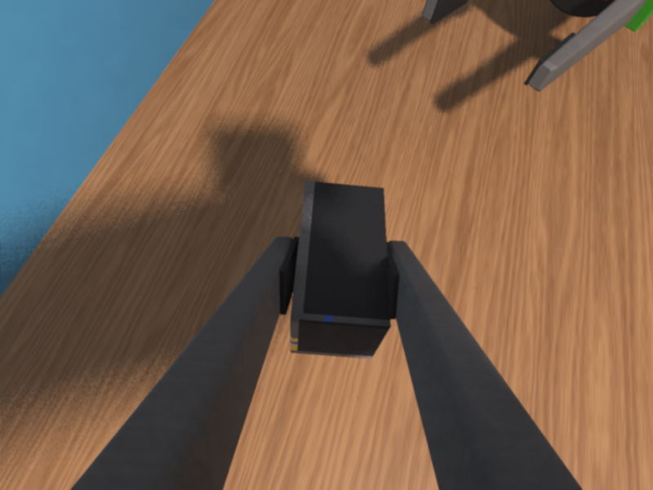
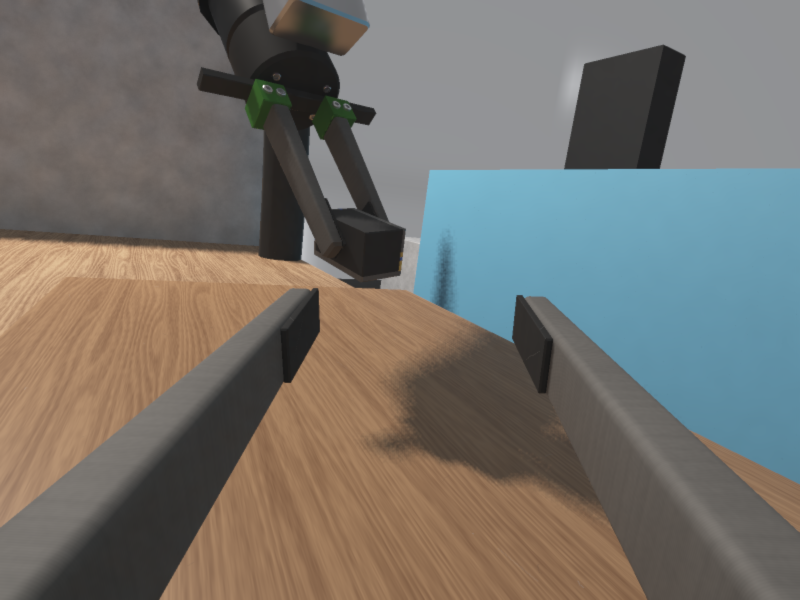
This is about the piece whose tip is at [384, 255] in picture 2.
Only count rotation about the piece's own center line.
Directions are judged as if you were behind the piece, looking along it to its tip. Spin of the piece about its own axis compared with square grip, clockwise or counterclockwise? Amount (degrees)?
5 degrees clockwise

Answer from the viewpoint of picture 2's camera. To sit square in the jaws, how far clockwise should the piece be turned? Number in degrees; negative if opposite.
+5

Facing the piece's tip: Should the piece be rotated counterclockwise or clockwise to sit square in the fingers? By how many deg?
5 degrees clockwise

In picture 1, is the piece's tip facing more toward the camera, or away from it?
away
